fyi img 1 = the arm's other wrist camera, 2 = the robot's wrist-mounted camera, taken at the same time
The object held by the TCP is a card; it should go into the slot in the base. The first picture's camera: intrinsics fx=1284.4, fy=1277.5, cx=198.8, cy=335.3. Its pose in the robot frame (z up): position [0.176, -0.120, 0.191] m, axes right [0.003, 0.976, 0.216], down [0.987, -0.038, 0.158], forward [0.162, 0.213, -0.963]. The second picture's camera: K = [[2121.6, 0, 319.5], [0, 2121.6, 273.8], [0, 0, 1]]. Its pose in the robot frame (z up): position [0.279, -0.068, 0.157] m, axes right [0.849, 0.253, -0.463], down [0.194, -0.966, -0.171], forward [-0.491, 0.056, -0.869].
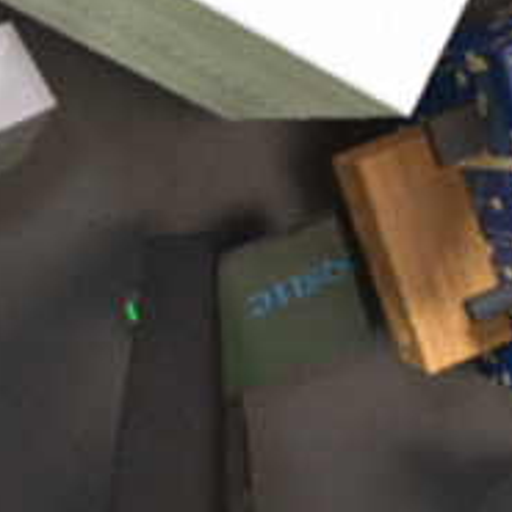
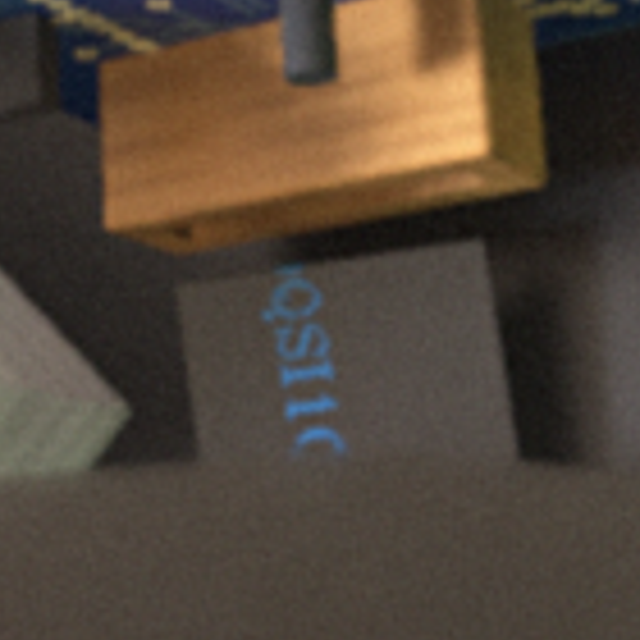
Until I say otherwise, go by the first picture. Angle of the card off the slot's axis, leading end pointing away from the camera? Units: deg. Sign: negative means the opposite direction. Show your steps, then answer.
If it were straight, the card would be seen about 75° from end-on
It's seen about 81° from end-on
Its tail end leans 81 - 75 = 6° away from the camera, so its leading end points towards the camera
Final answer: -6

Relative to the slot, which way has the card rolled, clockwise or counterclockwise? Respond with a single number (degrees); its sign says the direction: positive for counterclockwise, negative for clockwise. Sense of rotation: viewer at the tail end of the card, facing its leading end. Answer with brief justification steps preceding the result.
Across its leading end, its midline runs from (334, 211) to (369, 333)
Matched to the slot, that would run from (322, 199) to (381, 347)
So it's rolled about 26° clockwise
Final answer: -26

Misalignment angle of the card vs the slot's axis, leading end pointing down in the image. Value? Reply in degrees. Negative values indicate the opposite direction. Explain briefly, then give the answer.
Leading end at (352, 274)
20 mm back along its center line: (227, 329)
If it were straight, that would be at (228, 326)
The difference has a component of 1.8 px down in the image
At about 6.87 px/mm, that's 1.8 / 6.87 = 0.3 mm
Its tail end leans asin(0.3 / 20) = 1° that way, so its leading end points up in the image
Final answer: -1
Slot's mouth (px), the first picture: (380, 266)
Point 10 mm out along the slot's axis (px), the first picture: (319, 292)
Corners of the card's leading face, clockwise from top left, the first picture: (331, 207), (336, 215), (372, 336), (366, 329)
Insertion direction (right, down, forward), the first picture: [0.91, -0.38, 0.14]
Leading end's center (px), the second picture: (328, 262)
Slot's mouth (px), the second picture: (322, 208)
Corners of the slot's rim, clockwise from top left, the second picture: (163, 231), (465, 171), (489, 183), (192, 241)
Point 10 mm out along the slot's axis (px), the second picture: (331, 333)
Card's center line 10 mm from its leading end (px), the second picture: (348, 389)
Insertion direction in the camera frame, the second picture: [-0.06, -0.97, 0.23]
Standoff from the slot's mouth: 4.2 mm
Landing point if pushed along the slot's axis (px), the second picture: (325, 211)
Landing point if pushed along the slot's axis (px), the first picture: (378, 264)

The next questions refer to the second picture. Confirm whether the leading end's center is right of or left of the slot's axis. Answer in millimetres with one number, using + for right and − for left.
0.2

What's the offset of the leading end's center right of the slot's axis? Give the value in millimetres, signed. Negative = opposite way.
0.2
